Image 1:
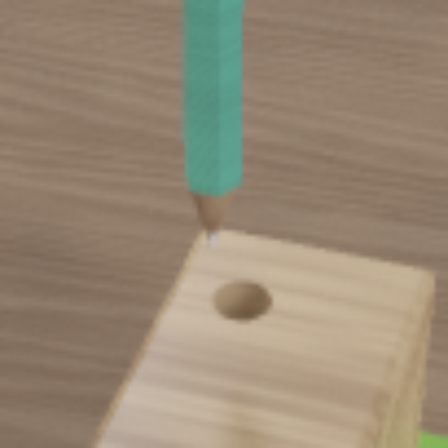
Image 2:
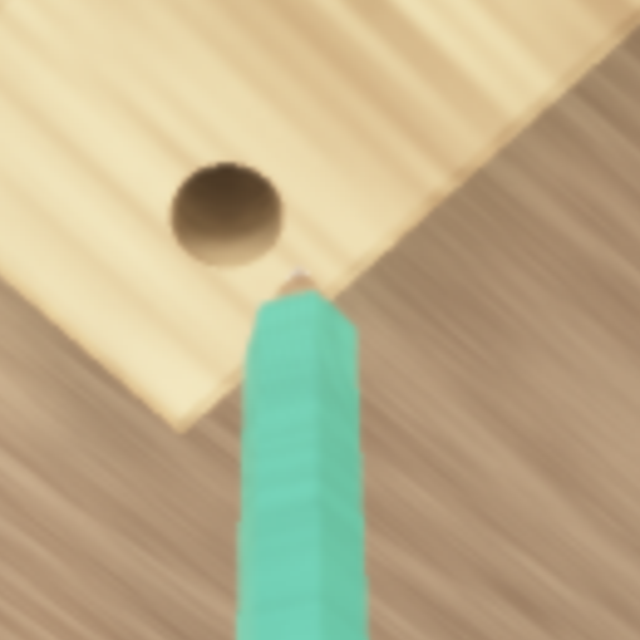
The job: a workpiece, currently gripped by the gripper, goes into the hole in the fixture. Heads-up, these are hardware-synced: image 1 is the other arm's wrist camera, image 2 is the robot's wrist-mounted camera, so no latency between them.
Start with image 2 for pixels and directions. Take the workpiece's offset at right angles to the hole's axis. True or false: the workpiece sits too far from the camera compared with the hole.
False
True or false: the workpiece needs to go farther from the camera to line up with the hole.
True
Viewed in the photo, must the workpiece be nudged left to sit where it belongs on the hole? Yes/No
Yes
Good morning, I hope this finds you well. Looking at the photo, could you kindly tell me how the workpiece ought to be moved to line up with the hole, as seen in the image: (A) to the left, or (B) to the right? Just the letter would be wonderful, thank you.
A
